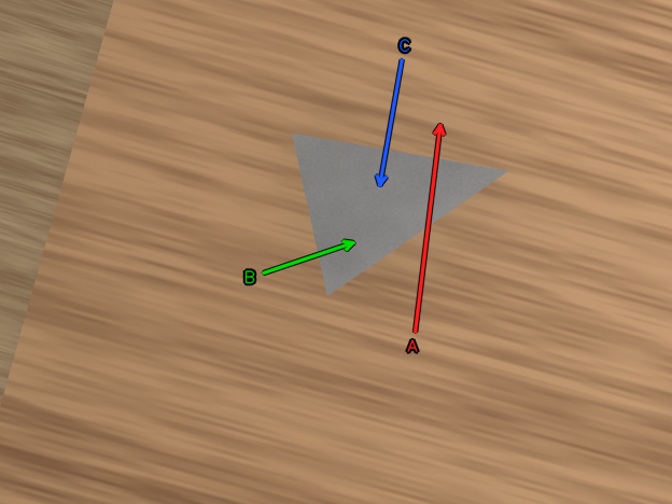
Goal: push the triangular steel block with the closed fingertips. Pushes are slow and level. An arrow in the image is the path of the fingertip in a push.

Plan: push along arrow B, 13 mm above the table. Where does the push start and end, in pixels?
From (263, 272) to (353, 242)

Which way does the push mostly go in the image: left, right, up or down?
right

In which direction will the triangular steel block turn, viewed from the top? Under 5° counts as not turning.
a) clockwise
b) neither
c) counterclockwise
c
